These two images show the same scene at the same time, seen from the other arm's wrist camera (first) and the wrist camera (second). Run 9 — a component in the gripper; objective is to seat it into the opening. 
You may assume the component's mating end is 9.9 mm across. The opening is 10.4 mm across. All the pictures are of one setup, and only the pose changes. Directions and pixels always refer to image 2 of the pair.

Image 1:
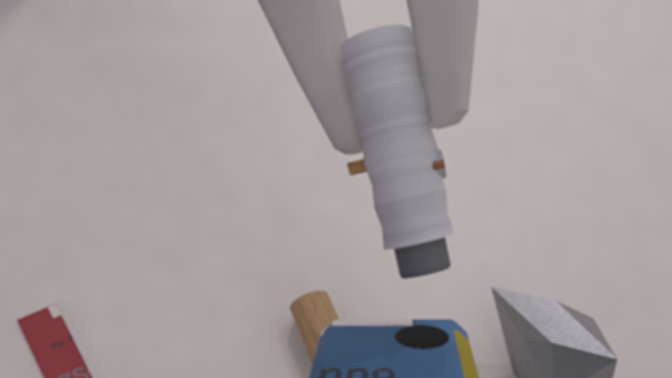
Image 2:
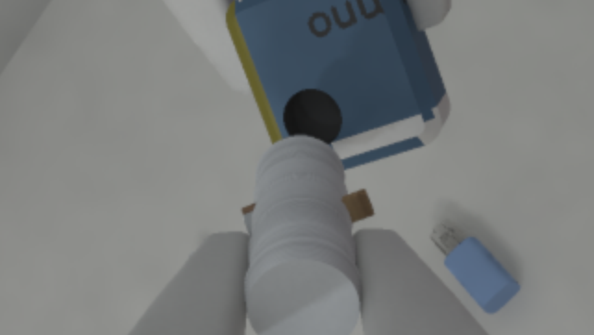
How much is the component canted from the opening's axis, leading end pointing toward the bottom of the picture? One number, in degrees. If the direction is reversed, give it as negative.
-7.4
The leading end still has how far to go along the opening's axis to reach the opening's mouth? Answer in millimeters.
11.2 mm

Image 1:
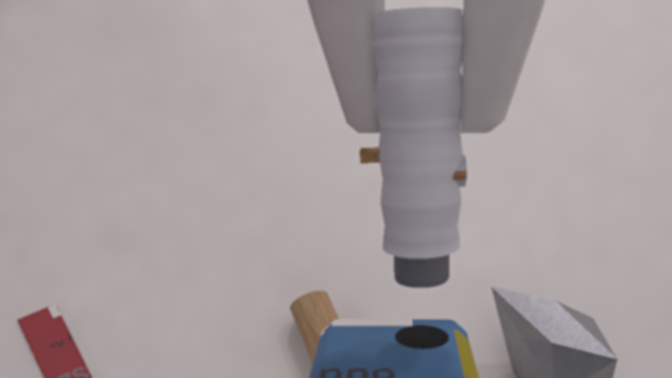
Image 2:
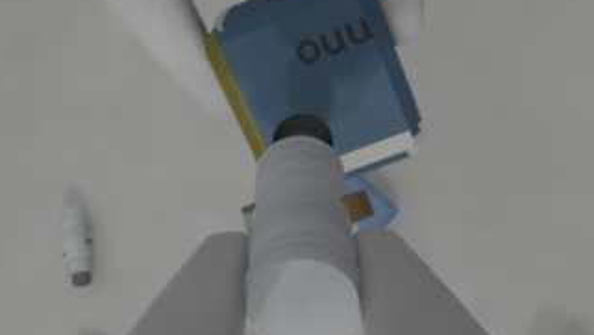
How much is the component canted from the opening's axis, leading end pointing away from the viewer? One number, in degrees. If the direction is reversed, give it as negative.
0.2
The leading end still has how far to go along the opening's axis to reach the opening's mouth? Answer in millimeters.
12.1 mm

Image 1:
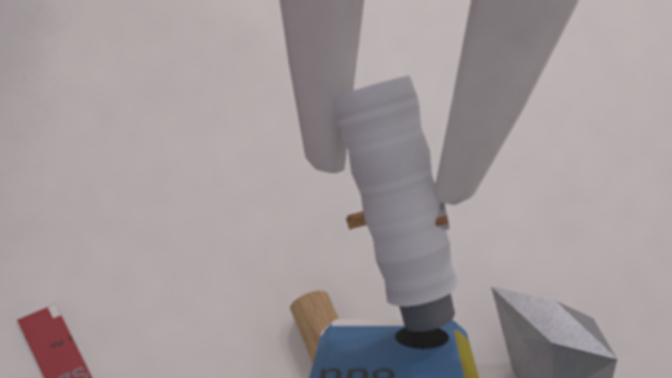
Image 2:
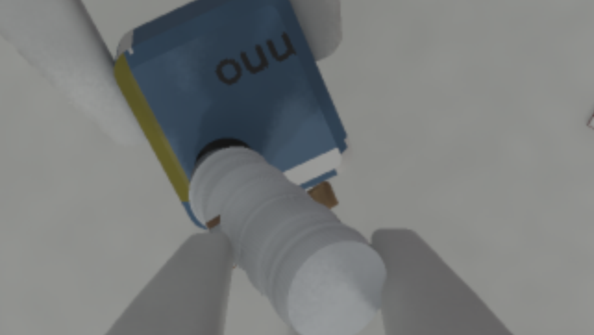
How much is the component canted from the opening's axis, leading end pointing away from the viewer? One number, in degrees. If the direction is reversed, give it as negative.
0.1
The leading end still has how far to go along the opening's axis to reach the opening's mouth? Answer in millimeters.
3.6 mm

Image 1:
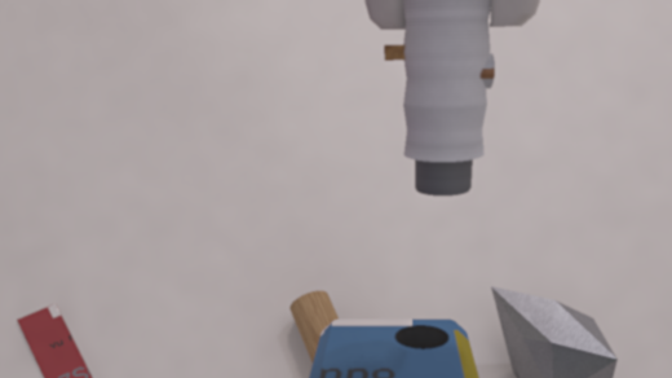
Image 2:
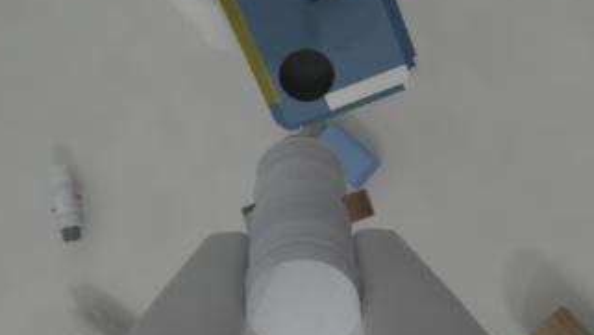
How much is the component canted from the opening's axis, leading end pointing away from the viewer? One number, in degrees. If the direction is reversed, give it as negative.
2.4
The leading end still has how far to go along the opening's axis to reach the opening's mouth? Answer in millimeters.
26.5 mm
